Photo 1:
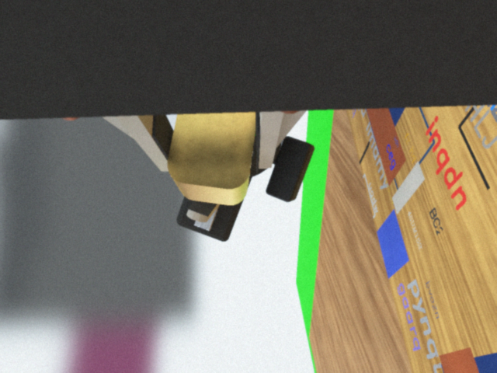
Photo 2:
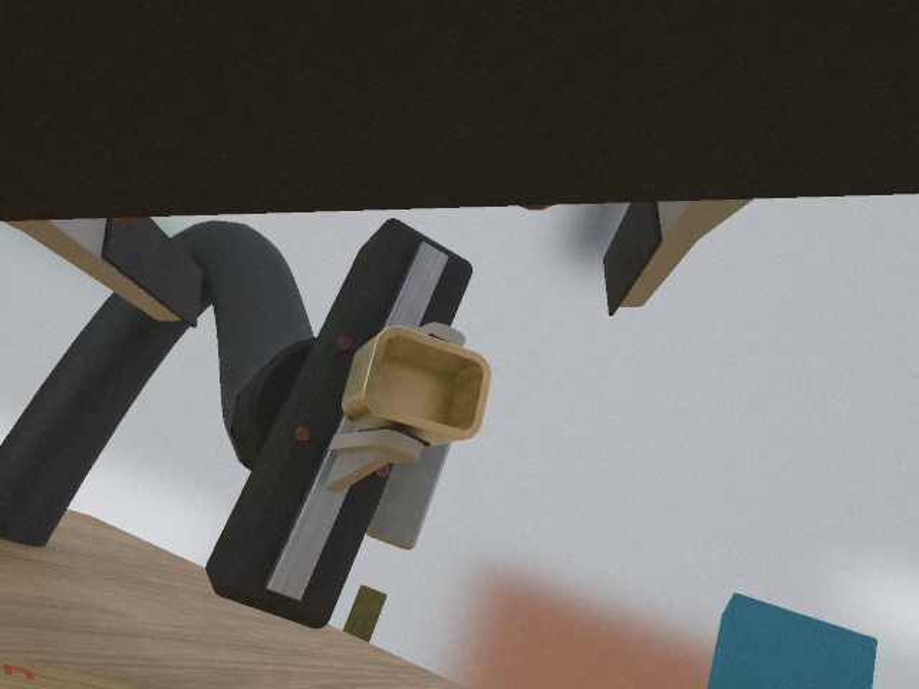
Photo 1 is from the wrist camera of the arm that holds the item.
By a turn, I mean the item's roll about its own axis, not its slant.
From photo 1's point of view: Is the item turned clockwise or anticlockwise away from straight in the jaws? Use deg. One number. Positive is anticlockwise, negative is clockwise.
-9
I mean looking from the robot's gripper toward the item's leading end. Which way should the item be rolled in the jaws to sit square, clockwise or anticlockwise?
Anticlockwise
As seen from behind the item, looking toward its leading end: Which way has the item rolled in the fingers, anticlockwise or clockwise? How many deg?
Clockwise, 9°
